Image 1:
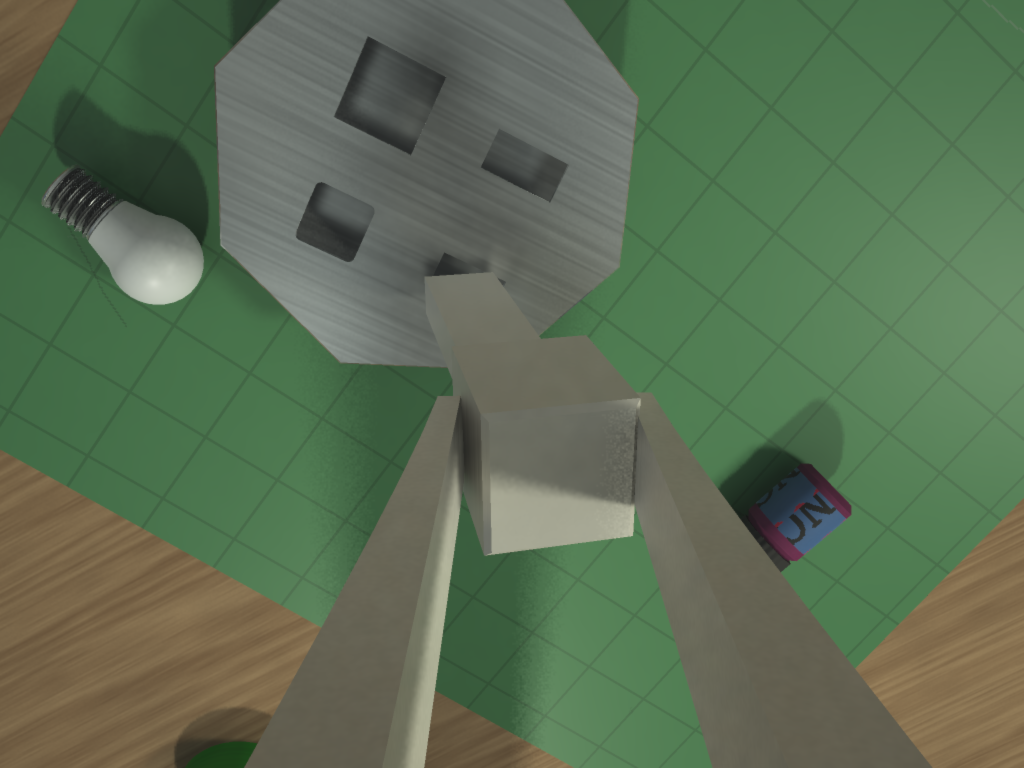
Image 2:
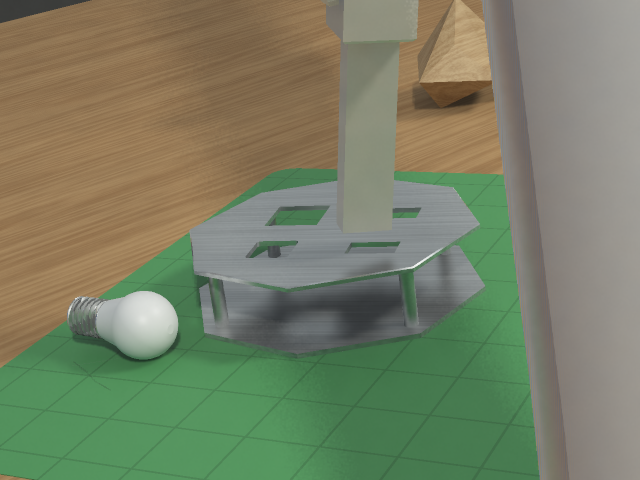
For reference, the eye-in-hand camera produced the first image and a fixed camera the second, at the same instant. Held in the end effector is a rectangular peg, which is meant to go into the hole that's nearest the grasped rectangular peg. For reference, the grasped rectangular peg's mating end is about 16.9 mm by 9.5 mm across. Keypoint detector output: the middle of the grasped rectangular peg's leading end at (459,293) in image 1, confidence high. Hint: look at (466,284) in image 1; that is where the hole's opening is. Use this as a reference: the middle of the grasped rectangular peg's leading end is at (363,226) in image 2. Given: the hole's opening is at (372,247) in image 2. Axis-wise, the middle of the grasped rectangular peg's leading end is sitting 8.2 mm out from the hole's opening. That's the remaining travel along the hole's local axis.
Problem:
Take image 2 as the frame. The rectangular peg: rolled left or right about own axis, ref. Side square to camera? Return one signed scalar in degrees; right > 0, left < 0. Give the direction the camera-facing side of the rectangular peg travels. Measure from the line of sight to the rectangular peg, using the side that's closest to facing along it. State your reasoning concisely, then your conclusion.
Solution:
Across its tip, its midline runs from (339,228) to (388,224)
Square to the camera, that would run from (338,225) to (388,227)
So it's rolled about 15° right
Answer: +15
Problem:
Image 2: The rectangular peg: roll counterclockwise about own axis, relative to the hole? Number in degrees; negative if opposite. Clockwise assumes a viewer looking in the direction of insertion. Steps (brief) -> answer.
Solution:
Across its tip, its midline runs from (339,228) to (388,224)
Matched to the hole, that would run from (339,223) to (388,229)
So it's rolled about 28° counterclockwise
Answer: +28
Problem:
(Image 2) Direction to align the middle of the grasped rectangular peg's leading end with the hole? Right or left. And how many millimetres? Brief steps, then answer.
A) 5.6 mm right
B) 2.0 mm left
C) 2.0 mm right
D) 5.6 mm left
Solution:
Tip at (363,226), hole at (372,247)
Gap along the axis ≈ 8.2 mm
Pushed straight in, it lands at (366,248)
Its miss has a component of 6.0 px left
Scale that way ≈ 2.95 px/mm
Offset = 6.0 / 2.95 = 2.0 mm
Answer: C
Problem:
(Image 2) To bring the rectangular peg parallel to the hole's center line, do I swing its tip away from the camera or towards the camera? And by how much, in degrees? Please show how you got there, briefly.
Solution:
If it were straight, the rectangular peg would be seen about 70° from end-on
It's seen about 68° from end-on
Its back end leans 70 - 68 = 2° towards the camera, so its tip points away from the camera
Answer: 2° towards
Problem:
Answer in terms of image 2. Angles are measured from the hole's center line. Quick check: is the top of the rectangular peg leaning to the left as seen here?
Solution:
No.
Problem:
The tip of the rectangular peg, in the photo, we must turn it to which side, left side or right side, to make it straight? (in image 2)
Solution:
right
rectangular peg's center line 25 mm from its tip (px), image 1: (477,326)
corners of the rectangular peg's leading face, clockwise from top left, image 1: (424,276), (492,272), (493,308), (426,314)
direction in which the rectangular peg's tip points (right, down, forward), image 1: [-0.21, -0.38, 0.90]
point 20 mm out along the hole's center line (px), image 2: (365,192)
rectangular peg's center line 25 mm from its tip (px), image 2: (366,156)
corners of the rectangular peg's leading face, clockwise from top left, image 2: (336,222), (384,219), (391,230), (342,233)
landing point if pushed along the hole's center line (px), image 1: (458,285)
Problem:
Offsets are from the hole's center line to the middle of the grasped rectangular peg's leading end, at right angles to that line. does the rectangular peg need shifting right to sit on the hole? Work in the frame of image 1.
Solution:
yes
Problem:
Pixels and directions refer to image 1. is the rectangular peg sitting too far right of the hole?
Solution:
no
